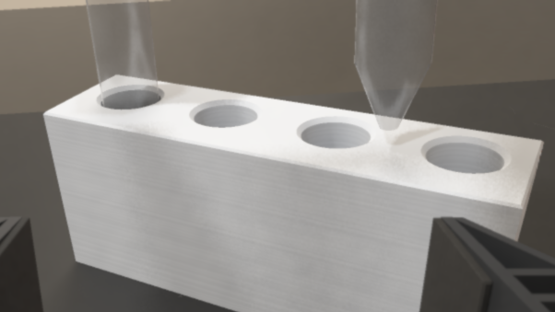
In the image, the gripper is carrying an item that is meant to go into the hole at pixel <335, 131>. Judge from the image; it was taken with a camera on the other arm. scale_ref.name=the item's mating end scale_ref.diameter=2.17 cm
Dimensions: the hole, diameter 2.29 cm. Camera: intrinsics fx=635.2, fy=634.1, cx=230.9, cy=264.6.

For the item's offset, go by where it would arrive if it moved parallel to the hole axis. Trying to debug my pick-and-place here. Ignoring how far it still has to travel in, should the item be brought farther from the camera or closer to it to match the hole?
Farther
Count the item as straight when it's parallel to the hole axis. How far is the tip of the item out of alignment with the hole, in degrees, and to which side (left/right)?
2 degrees, right
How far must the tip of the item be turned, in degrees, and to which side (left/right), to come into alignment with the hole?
2 degrees, left
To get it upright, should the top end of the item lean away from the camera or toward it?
toward
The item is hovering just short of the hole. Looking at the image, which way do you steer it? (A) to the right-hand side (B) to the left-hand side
B
